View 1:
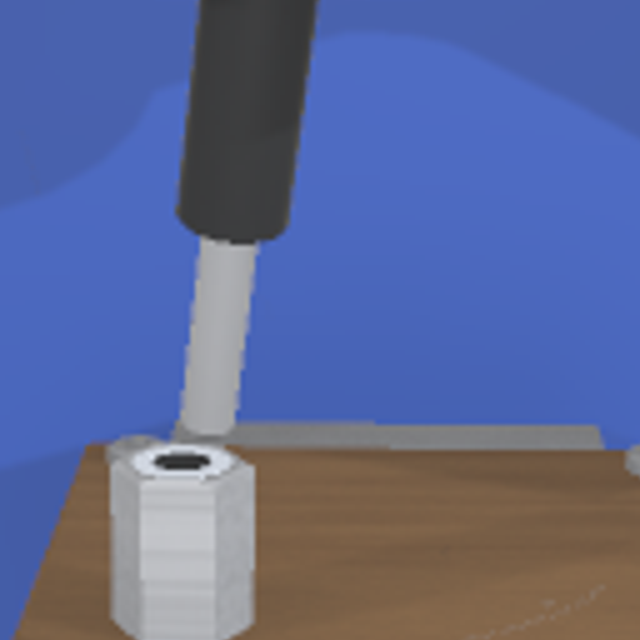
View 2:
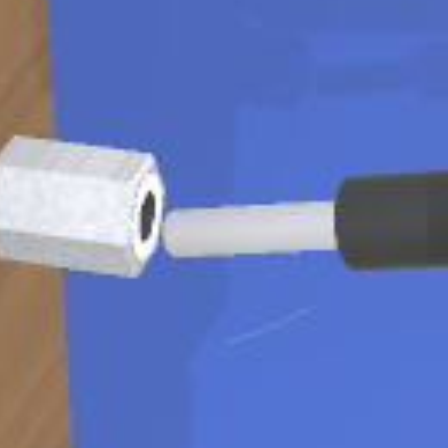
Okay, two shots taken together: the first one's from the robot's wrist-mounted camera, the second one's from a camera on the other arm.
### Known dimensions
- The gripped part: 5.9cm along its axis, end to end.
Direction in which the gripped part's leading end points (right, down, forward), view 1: [-0.11, 0.89, 0.43]
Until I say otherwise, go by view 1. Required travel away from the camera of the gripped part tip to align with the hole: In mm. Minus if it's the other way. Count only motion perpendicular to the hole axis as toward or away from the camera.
0
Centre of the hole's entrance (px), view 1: (182, 461)
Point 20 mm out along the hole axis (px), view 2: (371, 247)
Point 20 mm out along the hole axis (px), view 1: (180, 198)
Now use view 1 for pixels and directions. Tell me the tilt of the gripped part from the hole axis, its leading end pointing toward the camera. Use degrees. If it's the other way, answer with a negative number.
-16
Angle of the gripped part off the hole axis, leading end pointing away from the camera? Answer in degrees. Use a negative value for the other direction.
+16
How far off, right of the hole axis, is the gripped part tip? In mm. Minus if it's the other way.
+2
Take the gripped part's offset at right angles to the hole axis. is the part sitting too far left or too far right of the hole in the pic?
too far right
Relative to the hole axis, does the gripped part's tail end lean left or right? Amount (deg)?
6 degrees right
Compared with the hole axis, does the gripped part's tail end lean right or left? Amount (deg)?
6 degrees right
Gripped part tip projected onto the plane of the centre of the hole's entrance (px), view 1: (206, 460)
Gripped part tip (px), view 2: (169, 234)
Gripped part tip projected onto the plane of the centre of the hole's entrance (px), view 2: (140, 230)
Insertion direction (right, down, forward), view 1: [0.00, 0.98, 0.17]
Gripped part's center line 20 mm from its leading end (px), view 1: (235, 190)
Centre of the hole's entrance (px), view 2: (147, 216)
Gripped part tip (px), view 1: (206, 427)
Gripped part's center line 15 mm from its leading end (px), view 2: (324, 225)
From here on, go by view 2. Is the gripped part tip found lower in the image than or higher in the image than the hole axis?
Lower
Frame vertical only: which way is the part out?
Toward the bottom
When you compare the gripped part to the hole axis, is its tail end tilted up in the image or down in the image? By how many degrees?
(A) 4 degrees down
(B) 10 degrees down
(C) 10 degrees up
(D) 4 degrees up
C
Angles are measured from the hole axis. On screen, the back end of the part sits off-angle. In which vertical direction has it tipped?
Up
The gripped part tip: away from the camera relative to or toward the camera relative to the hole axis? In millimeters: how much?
1 mm toward
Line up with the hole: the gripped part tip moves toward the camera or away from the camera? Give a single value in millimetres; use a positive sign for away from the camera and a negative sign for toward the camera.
+1
